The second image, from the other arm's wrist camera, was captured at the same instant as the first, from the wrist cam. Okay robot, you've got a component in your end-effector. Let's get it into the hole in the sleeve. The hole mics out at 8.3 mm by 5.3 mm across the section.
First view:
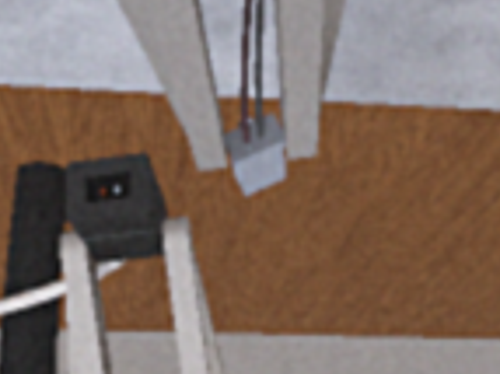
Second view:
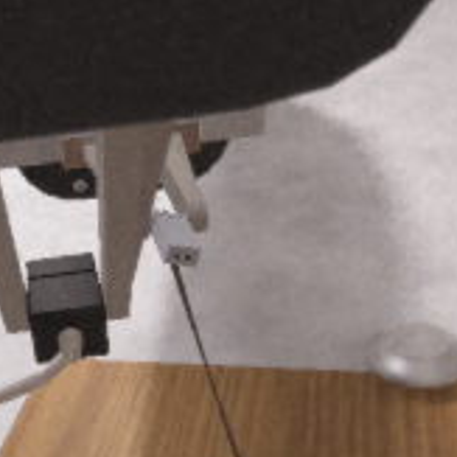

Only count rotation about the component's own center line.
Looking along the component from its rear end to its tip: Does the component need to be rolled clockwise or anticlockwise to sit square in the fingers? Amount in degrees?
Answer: 18° clockwise

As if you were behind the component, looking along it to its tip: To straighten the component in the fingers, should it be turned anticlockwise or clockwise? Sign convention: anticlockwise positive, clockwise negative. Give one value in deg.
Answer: -18

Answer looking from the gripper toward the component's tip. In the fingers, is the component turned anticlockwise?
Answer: Yes
